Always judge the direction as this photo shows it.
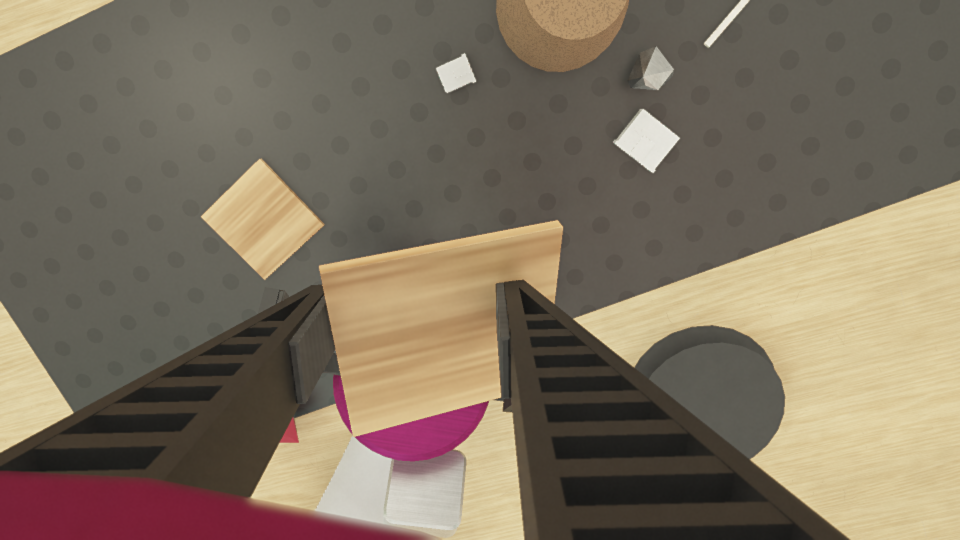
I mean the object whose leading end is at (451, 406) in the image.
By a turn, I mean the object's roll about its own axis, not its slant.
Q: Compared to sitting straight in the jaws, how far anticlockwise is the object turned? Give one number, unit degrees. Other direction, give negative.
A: 18

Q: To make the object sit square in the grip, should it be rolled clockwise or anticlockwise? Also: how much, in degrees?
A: 18 degrees clockwise
